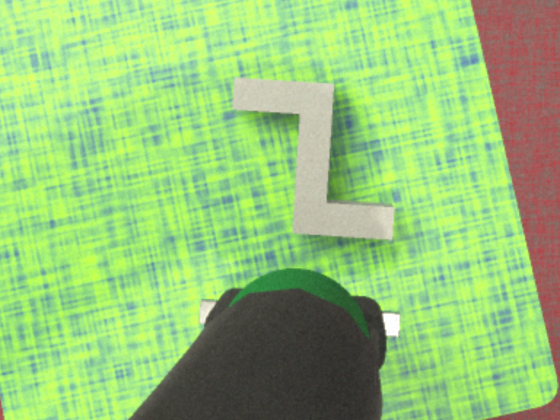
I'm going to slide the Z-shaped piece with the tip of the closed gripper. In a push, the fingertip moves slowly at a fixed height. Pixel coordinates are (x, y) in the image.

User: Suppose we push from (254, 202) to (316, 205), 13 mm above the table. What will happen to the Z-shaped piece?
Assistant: It slides, and turns counterclockwise by about 20° (seen from above).
